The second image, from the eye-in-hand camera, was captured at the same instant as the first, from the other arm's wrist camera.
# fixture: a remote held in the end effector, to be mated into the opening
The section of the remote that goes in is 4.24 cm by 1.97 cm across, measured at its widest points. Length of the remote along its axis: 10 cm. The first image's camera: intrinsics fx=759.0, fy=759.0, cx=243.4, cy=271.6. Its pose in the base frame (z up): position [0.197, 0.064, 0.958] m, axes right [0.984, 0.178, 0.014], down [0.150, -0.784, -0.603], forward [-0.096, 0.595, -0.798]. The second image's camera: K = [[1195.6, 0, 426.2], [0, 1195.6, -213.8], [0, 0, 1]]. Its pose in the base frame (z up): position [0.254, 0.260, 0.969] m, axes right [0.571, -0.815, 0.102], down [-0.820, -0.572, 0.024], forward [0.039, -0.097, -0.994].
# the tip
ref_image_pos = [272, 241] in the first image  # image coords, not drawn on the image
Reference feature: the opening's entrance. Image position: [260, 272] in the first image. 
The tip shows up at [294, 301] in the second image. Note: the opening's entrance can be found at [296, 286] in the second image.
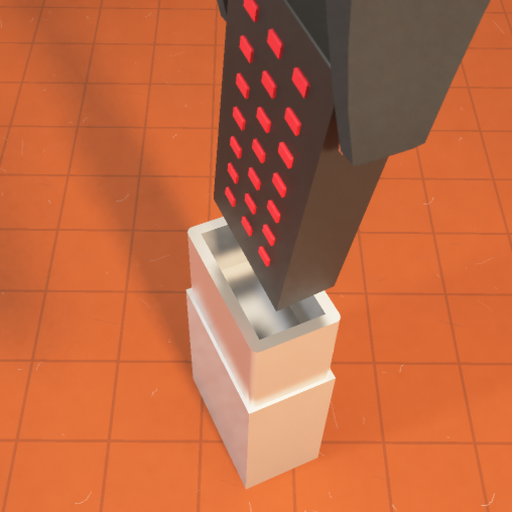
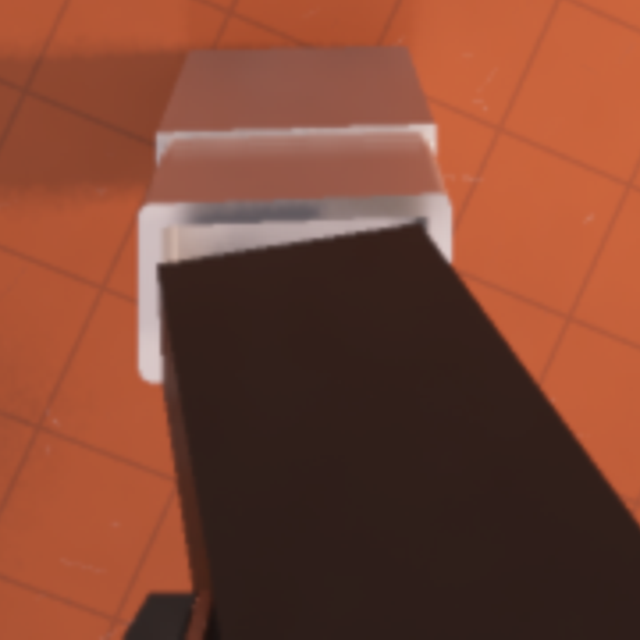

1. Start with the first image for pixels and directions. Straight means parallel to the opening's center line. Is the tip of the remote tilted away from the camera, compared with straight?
Yes
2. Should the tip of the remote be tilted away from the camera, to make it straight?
No
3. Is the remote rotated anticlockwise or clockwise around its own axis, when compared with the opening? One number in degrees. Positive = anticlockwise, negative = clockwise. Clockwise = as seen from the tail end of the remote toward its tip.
+2
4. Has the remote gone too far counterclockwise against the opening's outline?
Yes
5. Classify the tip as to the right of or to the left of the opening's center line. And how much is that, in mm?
Right, 3 mm
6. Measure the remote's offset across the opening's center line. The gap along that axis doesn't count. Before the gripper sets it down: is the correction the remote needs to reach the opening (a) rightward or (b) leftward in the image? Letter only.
b
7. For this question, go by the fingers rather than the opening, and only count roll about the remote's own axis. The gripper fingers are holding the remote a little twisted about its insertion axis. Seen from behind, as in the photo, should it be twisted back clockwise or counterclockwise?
Clockwise
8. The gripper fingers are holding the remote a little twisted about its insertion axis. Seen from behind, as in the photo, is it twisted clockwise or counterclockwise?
Counterclockwise
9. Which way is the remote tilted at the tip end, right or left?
Left
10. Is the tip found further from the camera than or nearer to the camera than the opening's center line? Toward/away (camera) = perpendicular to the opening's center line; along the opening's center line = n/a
Further
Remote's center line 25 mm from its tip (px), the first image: [282, 198]
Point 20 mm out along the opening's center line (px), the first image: [263, 231]
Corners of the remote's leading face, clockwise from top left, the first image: [213, 199], [268, 177], [333, 286], [276, 312]
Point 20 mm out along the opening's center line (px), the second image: [296, 343]
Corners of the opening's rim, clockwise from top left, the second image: [162, 226], [428, 216], [428, 345], [162, 358]
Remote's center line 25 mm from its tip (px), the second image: [327, 382]
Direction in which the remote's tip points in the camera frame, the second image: [-0.29, -0.04, 0.96]
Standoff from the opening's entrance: 13 mm
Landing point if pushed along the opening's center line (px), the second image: [295, 266]
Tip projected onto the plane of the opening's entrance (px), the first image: [270, 268]
